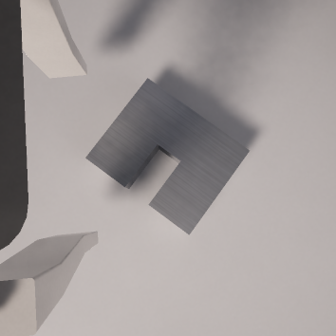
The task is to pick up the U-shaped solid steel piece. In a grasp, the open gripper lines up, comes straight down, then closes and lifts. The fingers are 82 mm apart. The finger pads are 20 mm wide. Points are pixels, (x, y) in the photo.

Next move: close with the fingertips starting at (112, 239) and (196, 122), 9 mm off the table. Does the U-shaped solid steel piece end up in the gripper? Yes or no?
No
